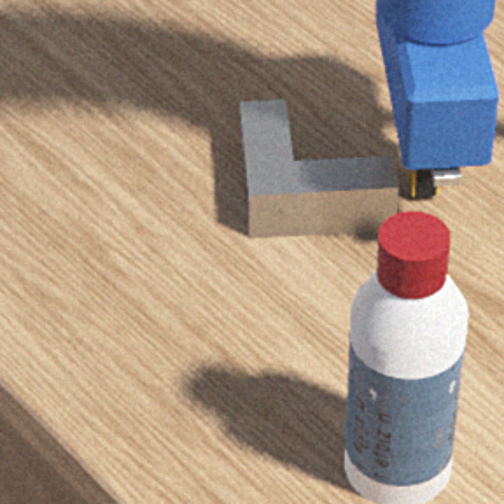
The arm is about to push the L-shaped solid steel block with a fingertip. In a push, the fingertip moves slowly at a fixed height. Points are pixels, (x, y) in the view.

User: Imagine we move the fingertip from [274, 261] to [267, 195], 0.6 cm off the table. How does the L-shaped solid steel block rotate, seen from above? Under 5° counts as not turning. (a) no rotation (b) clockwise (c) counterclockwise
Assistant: b
